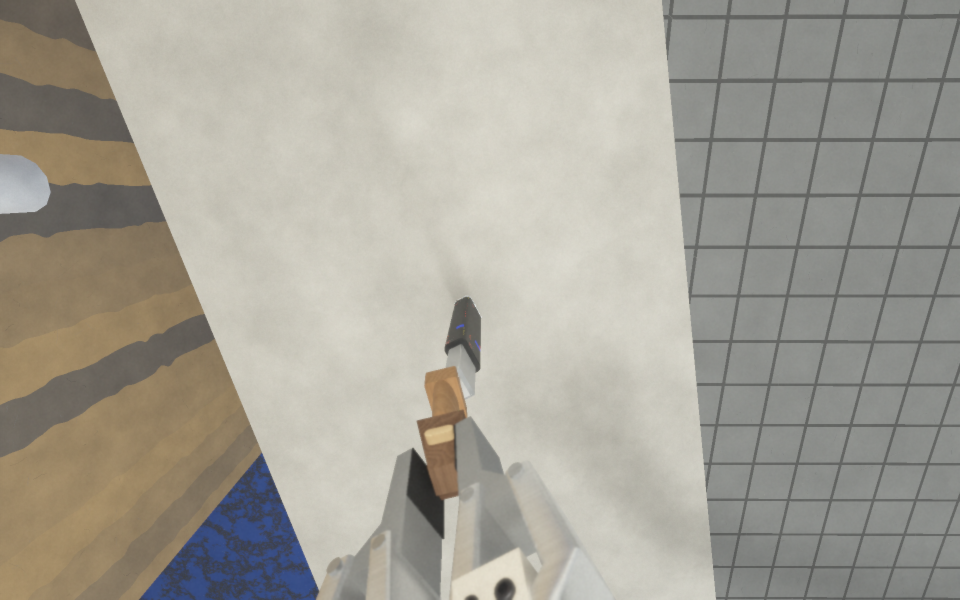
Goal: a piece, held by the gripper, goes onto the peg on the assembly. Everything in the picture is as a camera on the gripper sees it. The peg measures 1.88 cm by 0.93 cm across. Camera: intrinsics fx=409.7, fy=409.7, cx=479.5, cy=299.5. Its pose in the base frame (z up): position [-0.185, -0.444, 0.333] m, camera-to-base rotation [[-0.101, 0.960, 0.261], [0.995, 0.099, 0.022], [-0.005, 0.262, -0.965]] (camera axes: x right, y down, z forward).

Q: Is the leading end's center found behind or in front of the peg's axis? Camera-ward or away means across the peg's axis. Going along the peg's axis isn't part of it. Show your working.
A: Leading end at (446, 390), peg at (459, 385)
Gap along the axis ≈ 11.2 mm
Pushed straight on, it lands at (448, 380)
Its miss has a component of 3.9 px toward the viewer
Scale that way ≈ 1.75 px/mm
Offset = 3.9 / 1.75 = 2.2 mm
Final answer: in front
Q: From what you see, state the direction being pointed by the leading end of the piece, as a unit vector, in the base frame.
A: [-0.03, -0.09, -1.00]
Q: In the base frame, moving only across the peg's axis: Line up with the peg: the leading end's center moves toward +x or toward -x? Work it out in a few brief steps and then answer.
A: Move to the right ≈ 6.1 mm, along [0.05, 1.00, 0.00]
Move away from the viewer ≈ 2.2 mm, along [1.00, -0.05, 0.00]
x: 6.1 × 0.05 + 2.2 × 1.0 = 2.5 mm
Final answer: +x
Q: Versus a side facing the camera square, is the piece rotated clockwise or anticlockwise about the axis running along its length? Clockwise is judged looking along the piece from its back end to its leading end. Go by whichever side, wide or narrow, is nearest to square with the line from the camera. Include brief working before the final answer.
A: Across its leading end, its midline runs from (431, 394) to (461, 387)
Square to the camera, that would run from (430, 391) to (461, 390)
So it's rolled about 14° anticlockwise
Final answer: anticlockwise
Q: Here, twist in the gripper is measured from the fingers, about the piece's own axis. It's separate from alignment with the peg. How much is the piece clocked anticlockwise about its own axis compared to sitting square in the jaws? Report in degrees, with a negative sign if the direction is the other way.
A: -17
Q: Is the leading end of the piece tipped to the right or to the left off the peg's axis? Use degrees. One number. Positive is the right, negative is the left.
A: -5
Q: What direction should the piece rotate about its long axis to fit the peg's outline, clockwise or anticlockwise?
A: anticlockwise
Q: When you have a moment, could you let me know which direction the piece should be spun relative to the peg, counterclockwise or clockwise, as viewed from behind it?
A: Counterclockwise
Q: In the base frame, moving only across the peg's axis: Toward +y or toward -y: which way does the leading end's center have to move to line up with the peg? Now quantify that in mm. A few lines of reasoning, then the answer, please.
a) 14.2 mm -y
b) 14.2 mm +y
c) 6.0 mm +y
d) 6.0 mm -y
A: Move to the right ≈ 6.1 mm, along [0.05, 1.00, 0.00]
Move away from the viewer ≈ 2.2 mm, along [1.00, -0.05, 0.00]
y: 6.1 × 1.0 + 2.2 × -0.05 = 6.0 mm
Final answer: c
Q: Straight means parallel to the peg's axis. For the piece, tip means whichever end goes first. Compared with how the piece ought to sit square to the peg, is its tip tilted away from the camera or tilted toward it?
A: Toward it
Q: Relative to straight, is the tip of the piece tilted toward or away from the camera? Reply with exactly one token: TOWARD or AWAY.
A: TOWARD
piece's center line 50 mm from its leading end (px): (446, 458)
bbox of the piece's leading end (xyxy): [424, 365, 467, 415]
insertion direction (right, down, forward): [0.01, -0.26, 0.97]
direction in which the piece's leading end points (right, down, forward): [-0.08, -0.30, 0.95]
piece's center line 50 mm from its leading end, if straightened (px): (435, 454)
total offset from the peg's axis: 6.5 mm
